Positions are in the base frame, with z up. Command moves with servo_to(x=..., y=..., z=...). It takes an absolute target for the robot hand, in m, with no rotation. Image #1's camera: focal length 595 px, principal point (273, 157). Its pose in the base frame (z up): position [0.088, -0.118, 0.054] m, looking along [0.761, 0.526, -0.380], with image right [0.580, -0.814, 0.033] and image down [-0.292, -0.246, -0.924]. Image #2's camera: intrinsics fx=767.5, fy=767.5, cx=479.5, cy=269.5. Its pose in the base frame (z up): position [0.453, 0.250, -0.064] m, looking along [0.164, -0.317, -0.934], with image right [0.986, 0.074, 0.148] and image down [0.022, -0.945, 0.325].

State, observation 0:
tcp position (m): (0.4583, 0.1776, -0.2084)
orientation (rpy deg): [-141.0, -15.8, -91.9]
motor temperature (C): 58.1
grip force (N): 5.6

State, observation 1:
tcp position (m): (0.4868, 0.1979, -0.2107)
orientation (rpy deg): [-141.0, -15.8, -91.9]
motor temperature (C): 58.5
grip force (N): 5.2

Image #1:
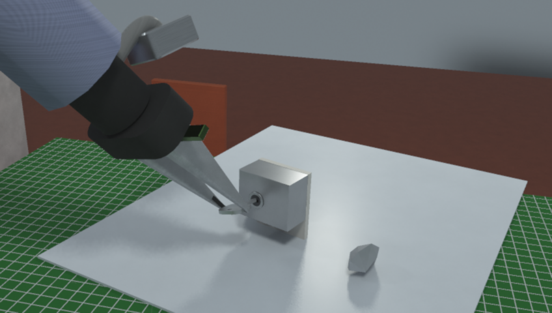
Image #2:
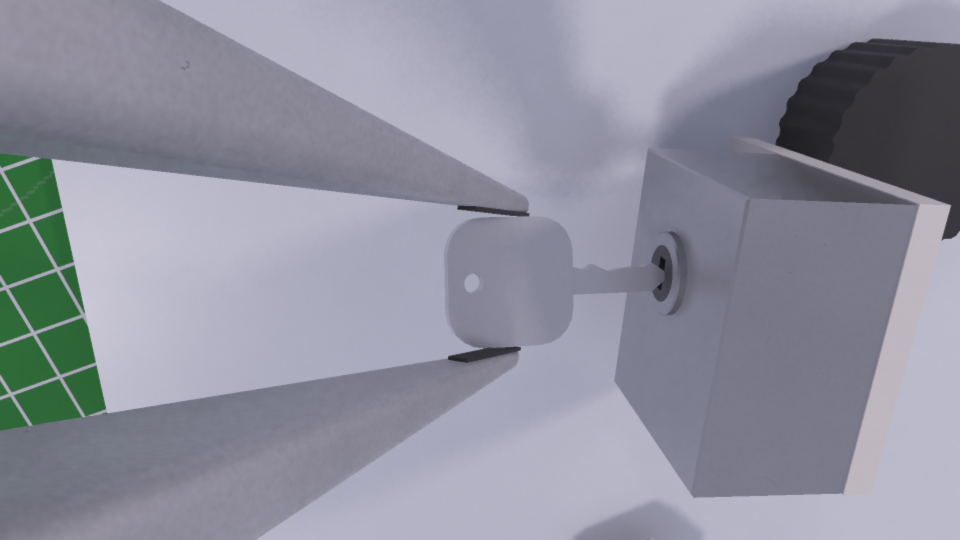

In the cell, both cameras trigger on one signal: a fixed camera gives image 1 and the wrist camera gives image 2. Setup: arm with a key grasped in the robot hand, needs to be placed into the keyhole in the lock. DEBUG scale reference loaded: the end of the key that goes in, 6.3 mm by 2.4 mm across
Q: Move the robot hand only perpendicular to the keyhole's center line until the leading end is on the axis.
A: servo_to(x=0.4868, y=0.1980, z=-0.2120)

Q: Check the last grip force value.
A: 5.2 N

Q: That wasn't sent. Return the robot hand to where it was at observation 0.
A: servo_to(x=0.4583, y=0.1776, z=-0.2084)
